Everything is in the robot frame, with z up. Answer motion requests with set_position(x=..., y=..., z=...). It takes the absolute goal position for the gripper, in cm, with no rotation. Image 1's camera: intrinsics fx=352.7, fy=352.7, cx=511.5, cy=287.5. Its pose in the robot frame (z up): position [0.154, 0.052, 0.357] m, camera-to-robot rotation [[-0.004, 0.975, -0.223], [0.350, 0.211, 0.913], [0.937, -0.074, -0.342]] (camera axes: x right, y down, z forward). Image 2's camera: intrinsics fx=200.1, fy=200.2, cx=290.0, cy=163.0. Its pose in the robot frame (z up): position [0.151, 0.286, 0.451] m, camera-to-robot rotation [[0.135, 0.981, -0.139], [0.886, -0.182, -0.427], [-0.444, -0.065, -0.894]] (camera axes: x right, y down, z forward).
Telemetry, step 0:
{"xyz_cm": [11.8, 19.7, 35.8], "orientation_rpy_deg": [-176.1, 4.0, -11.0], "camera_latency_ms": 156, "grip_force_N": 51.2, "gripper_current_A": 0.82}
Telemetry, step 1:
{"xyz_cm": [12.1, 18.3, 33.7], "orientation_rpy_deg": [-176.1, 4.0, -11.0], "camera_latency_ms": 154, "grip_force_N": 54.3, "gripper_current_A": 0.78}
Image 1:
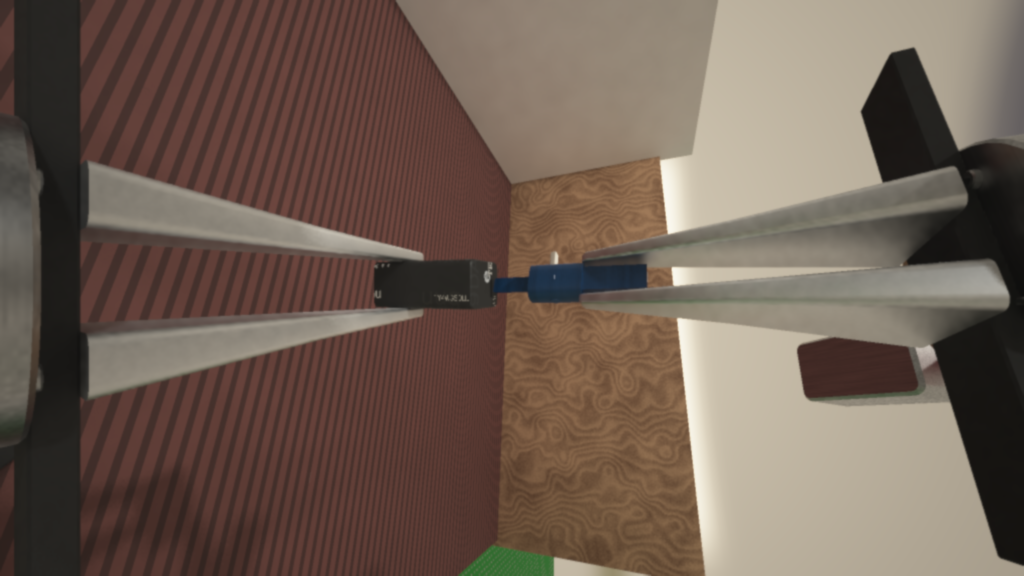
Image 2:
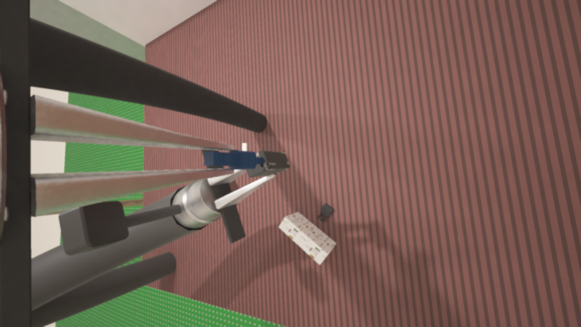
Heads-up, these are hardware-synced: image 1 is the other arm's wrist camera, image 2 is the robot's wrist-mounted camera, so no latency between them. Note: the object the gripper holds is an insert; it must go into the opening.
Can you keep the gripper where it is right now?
set_position(x=12.1, y=18.3, z=33.7)
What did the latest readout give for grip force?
54.3 N
